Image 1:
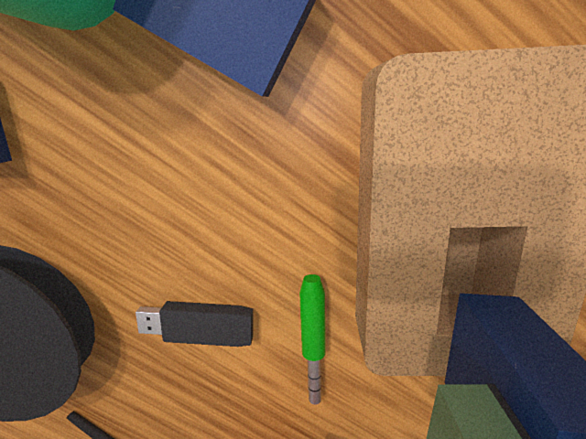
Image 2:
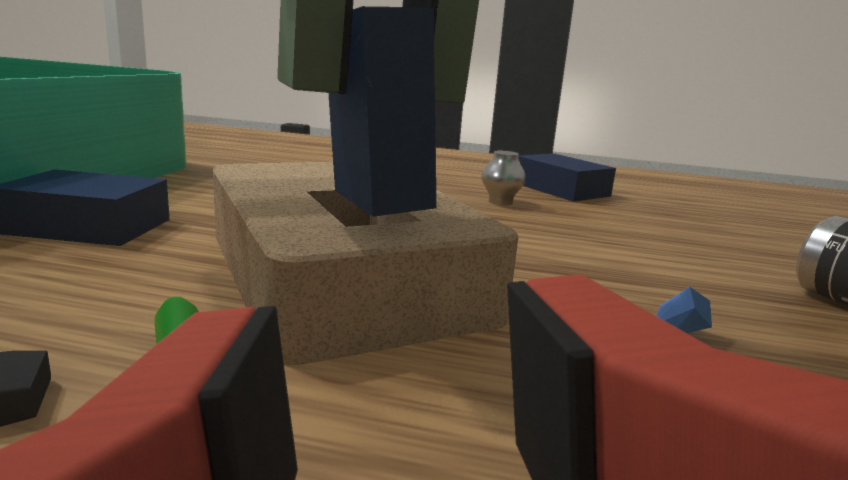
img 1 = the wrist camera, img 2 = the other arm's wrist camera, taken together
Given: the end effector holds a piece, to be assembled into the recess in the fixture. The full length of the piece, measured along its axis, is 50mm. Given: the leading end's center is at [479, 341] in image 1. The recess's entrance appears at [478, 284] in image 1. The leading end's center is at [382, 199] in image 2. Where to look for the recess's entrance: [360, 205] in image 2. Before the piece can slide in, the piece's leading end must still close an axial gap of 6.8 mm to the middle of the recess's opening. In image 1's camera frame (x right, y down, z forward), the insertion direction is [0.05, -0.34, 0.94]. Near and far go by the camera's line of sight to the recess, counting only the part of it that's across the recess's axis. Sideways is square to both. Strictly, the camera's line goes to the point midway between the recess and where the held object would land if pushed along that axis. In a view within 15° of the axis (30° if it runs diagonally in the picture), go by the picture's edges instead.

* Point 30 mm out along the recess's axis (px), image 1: [535, 345]
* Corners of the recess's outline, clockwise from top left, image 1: [450, 227], [527, 226], [504, 334], [436, 334]
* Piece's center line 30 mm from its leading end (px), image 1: [529, 417]
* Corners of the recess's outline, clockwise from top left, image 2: [306, 191], [371, 188], [422, 221], [345, 226]
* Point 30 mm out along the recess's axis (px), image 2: [363, 110]
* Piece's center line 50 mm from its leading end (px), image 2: [373, 15]
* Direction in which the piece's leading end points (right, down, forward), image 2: [0.02, 0.96, 0.29]
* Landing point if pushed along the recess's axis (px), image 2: [381, 221]
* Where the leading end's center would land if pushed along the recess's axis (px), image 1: [470, 328]
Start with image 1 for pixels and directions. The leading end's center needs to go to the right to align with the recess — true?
Yes
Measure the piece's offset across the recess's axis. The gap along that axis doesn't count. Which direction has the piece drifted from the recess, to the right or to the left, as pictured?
It has drifted to the left.
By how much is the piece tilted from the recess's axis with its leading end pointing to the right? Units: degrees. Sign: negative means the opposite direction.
1
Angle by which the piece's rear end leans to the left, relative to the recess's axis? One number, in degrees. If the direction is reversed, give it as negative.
1
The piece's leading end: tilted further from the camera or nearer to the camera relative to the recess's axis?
Further
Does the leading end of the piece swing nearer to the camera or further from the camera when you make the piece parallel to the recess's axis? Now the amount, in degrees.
Nearer, 5°
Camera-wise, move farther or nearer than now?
Nearer
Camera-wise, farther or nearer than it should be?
Farther
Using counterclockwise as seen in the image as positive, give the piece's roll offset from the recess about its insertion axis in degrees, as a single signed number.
-2
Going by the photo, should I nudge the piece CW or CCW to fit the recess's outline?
Nudge it 2° CCW.
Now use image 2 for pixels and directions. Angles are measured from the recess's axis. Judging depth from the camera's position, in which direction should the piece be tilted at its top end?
Toward the camera's position
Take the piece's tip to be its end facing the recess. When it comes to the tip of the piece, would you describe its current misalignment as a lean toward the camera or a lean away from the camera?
Toward
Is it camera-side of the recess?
Yes.
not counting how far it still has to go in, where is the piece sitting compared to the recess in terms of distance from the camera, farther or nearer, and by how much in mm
nearer, 17 mm
